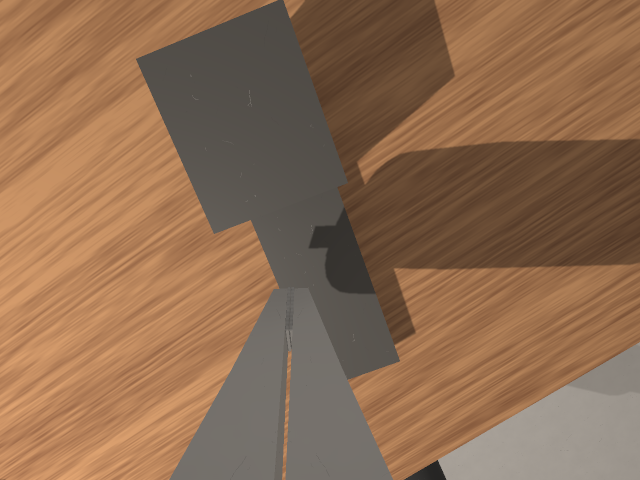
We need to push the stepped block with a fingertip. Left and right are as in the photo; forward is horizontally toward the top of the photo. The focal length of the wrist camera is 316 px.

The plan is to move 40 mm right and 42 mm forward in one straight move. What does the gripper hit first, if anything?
Nothing

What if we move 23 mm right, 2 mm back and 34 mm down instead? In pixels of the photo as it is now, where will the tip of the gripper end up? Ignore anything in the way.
[339, 278]

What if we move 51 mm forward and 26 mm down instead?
[294, 176]
